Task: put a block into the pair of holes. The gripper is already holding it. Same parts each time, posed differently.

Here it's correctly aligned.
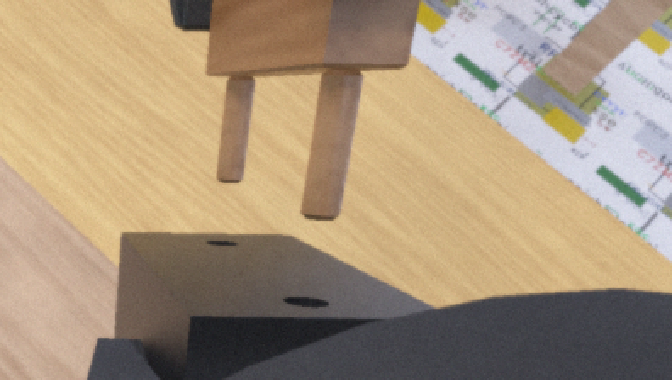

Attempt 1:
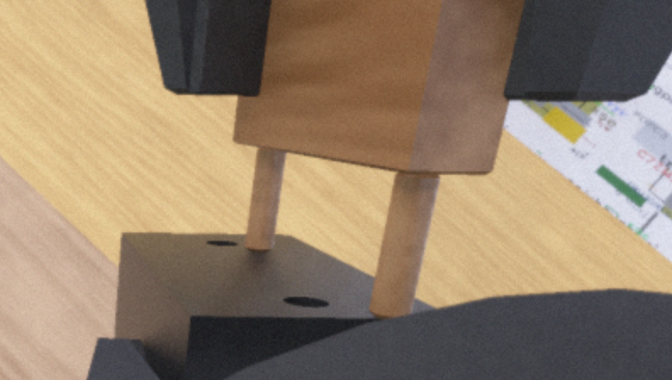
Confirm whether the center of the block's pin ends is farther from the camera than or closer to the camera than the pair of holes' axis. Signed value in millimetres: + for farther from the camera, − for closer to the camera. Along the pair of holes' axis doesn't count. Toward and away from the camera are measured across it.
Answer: -5
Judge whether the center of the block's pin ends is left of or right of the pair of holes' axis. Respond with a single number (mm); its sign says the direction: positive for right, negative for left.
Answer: 7
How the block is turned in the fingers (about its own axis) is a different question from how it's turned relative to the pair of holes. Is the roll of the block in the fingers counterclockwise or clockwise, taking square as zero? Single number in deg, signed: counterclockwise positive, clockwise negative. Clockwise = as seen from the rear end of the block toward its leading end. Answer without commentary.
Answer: -27
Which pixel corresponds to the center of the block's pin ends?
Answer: (312, 278)
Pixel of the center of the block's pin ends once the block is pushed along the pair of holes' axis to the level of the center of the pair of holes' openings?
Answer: (312, 279)

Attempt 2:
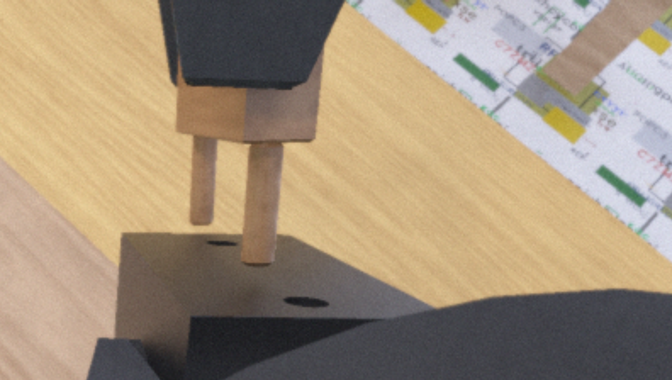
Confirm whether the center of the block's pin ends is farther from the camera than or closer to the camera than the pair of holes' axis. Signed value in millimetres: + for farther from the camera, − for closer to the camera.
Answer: 12
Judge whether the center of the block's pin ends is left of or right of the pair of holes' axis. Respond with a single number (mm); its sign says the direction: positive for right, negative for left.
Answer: -5
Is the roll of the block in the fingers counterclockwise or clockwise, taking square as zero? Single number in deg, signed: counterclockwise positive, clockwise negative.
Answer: 8
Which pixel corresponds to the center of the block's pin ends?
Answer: (224, 241)
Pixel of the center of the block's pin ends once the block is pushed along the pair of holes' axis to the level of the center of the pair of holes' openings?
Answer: (223, 250)

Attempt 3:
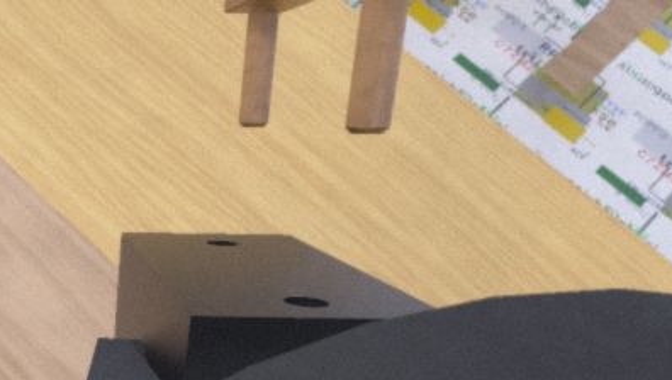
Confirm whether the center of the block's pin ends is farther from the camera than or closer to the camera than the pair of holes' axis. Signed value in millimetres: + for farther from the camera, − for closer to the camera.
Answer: -6
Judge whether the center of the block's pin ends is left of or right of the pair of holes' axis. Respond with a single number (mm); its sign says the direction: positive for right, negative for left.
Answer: 3
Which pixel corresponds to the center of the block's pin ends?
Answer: (299, 129)
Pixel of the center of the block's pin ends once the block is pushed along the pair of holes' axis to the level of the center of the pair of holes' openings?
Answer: (277, 278)
